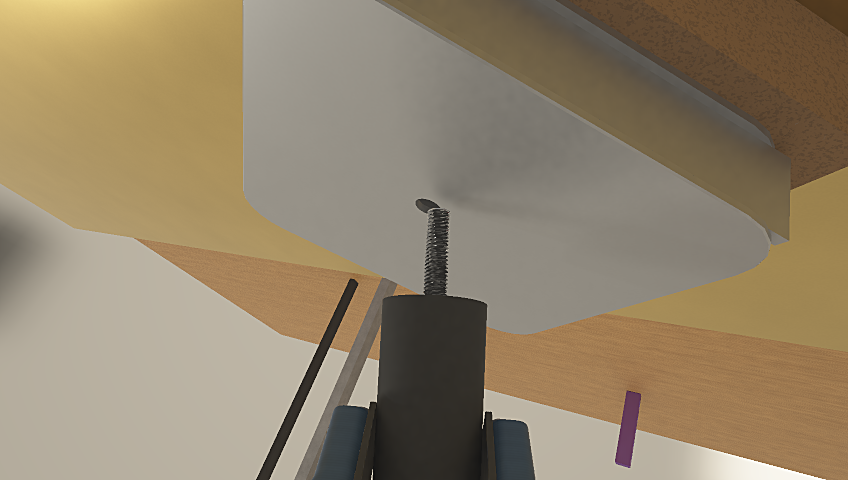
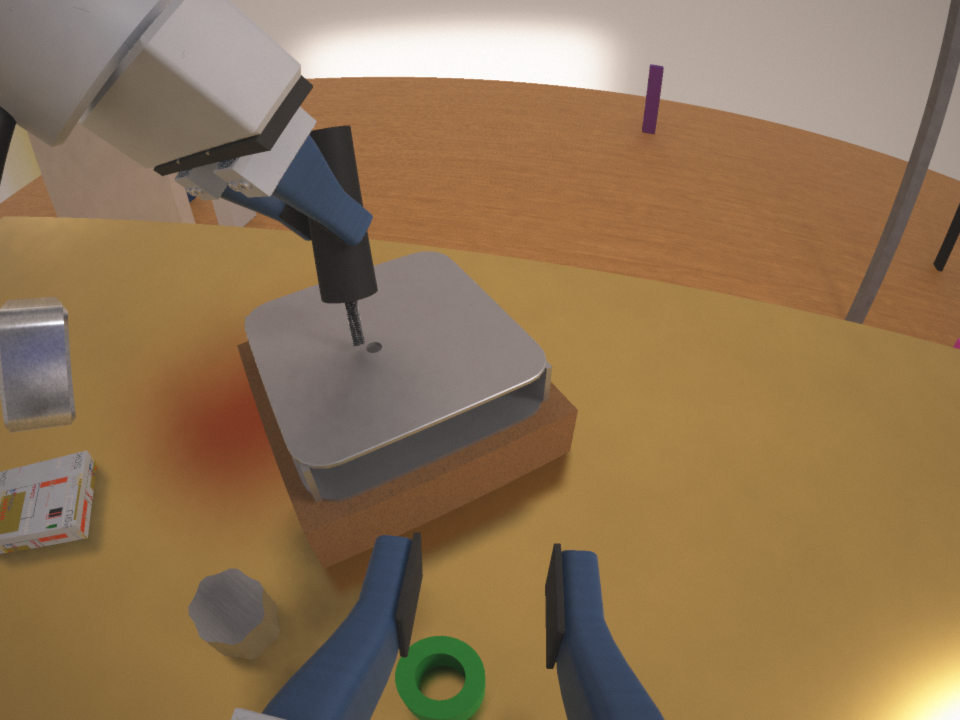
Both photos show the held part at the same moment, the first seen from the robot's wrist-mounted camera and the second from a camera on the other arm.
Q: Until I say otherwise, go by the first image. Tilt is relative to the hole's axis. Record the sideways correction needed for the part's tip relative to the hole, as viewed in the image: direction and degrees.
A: Right, 18.3°
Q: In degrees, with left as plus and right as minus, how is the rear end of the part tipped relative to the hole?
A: -18.3°
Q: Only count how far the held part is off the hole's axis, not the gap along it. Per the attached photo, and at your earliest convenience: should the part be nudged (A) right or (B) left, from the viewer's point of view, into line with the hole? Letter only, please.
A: B
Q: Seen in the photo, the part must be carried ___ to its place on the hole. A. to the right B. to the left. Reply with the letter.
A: B
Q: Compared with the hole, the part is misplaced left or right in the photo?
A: Right
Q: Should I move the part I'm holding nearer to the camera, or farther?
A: I should move it farther.
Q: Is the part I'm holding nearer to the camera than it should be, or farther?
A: It's nearer than it should be.
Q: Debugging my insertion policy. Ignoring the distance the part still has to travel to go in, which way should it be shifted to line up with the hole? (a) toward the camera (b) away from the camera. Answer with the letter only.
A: b
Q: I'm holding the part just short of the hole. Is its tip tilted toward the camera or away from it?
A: Toward the camera.
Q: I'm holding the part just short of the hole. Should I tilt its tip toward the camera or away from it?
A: Away from the camera.
